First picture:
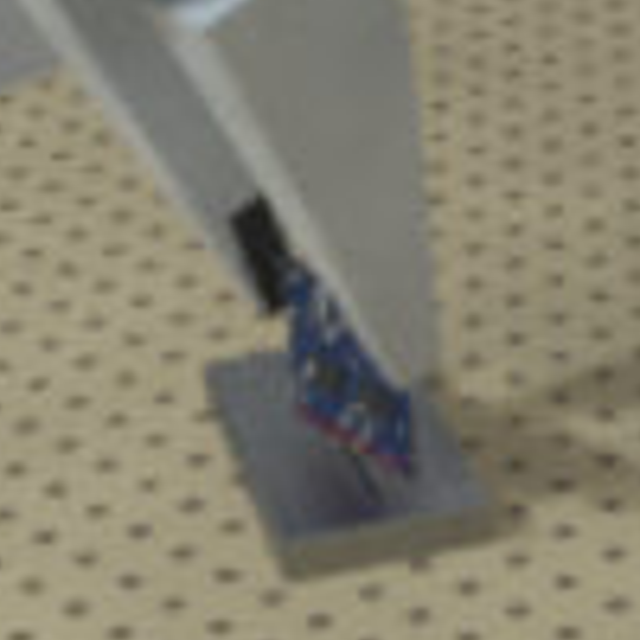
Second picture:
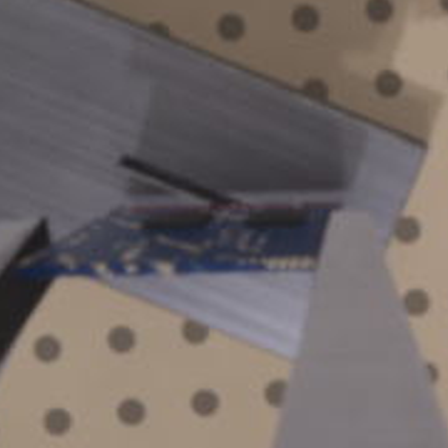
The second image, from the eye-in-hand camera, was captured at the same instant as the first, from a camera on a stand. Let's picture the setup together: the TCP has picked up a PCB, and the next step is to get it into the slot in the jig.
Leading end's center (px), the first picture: [355, 446]
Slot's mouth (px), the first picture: [354, 456]
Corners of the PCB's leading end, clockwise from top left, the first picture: [296, 416], [302, 413], [417, 477], [410, 480]
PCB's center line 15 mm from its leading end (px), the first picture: [348, 376]
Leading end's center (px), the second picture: [230, 208]
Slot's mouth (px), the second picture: [226, 203]
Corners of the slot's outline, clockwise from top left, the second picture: [123, 155], [333, 241], [328, 252], [118, 166]
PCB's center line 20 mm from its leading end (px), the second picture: [197, 239]
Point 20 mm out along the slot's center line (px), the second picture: [193, 233]
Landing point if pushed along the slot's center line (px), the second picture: [234, 205]
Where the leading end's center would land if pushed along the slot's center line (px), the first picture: [356, 459]
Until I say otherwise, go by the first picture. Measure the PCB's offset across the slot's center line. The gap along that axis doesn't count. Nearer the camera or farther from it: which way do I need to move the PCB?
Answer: Farther from it.
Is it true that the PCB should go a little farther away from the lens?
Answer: Yes
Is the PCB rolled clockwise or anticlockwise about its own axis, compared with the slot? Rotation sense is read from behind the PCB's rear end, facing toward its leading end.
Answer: Anticlockwise
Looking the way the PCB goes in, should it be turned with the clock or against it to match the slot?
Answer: With it
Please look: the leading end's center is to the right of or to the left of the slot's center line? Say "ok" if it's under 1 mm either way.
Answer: ok
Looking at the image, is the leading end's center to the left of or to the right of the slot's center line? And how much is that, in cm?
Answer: Right, 0.05 cm
